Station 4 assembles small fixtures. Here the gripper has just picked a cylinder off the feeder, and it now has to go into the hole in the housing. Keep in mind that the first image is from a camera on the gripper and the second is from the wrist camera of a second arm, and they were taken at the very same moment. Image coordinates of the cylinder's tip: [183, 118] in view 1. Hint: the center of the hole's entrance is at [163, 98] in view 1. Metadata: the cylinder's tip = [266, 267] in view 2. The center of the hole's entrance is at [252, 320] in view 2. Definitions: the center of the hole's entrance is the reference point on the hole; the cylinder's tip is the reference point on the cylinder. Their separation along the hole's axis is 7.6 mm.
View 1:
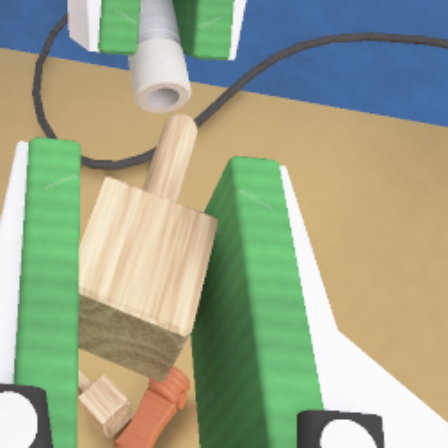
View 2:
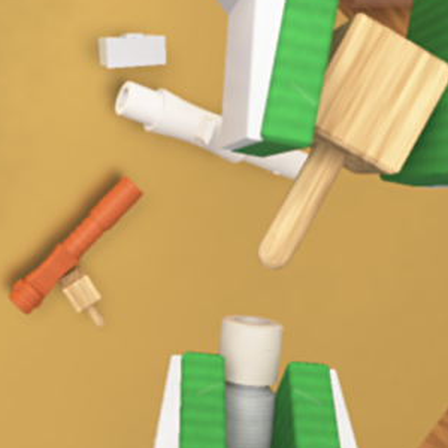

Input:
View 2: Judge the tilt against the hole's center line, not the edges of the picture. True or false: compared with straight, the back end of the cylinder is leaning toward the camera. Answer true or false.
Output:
false
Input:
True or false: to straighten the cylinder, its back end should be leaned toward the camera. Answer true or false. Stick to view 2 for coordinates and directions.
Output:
true
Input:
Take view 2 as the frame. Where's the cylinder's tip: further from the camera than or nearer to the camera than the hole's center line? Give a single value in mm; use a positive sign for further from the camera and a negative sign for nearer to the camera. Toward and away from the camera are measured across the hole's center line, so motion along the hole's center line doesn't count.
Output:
-6.0
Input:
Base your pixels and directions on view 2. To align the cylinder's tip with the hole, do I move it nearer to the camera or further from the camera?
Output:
Further
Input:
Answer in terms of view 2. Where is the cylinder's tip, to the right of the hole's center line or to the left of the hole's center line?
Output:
Right
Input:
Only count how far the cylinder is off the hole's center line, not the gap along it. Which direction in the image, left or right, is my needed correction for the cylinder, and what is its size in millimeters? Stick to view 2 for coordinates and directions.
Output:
Left, 1.1 mm
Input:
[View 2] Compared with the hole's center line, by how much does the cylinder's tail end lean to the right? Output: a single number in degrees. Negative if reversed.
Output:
23
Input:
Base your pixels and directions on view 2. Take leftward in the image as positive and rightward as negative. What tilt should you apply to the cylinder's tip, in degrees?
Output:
-23°
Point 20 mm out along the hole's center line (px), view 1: [187, 233]
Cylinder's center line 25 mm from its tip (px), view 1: [128, 296]
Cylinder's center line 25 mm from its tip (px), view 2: [367, 83]
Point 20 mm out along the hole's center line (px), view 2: [267, 165]
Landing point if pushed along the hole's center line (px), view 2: [260, 329]
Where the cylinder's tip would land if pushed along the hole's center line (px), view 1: [174, 70]
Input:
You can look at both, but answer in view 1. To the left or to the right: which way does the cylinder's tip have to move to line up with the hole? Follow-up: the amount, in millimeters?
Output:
Left, 2.1 mm
